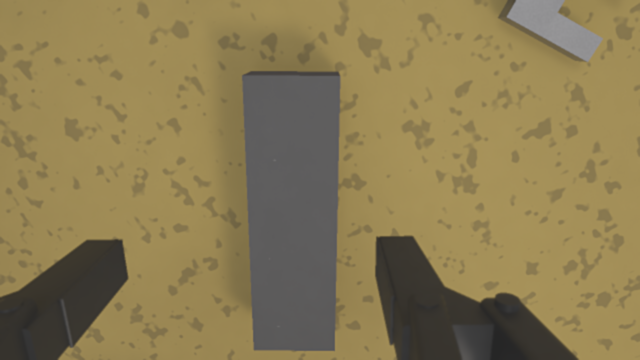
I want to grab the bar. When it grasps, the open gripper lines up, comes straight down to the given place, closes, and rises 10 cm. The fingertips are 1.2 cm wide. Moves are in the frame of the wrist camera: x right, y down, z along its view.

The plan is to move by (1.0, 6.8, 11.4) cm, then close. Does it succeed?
No.

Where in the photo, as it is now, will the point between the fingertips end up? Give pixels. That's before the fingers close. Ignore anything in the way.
(303, 350)
